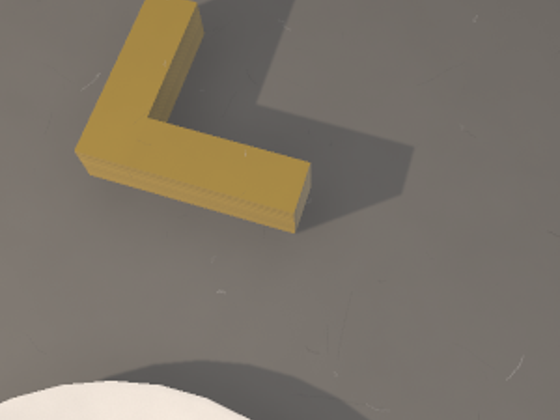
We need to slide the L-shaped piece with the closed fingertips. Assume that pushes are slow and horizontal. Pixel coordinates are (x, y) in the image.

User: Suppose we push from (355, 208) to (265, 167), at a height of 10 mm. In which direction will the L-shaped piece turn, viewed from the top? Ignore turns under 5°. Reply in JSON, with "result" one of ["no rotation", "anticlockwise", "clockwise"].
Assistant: {"result": "no rotation"}
